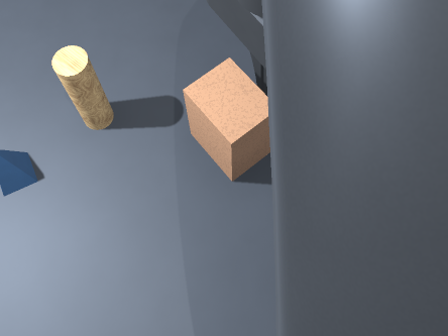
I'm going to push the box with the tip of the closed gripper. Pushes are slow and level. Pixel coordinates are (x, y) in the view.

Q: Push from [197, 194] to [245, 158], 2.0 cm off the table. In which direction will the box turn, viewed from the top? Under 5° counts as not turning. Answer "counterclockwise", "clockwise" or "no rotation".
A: counterclockwise
